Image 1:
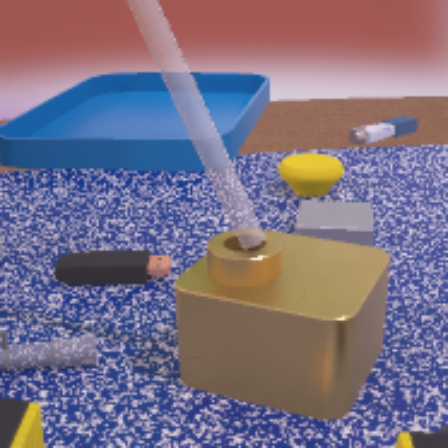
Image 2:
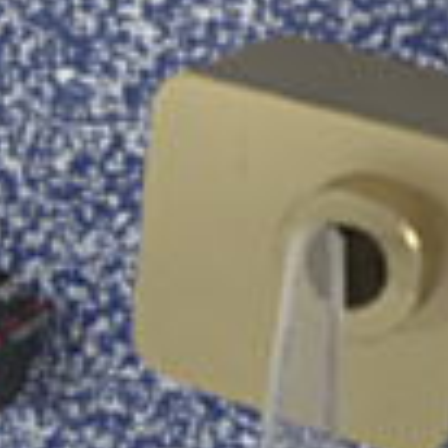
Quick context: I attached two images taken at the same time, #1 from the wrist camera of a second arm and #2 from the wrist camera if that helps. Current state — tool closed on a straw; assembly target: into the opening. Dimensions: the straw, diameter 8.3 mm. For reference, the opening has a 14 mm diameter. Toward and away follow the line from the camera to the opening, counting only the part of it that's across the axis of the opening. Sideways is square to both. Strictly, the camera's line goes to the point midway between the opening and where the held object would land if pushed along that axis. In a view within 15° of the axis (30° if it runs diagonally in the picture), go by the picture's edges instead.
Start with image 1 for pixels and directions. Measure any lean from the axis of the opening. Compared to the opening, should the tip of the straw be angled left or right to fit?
Left.
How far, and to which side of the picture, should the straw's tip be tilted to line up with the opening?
23° to the left
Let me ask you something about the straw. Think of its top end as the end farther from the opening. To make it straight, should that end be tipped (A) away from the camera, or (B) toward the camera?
B
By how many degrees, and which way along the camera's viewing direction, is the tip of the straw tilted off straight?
4° toward the camera
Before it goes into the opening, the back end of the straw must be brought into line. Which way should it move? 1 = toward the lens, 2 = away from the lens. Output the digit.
1
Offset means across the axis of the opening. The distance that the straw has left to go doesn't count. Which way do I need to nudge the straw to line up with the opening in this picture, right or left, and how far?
Left, 3.0 mm
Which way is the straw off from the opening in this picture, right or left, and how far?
Right, 3.0 mm
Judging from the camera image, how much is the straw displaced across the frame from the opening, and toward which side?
3.0 mm toward the right
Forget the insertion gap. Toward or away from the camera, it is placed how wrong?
Too much toward the camera
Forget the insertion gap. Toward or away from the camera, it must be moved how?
Away from the camera
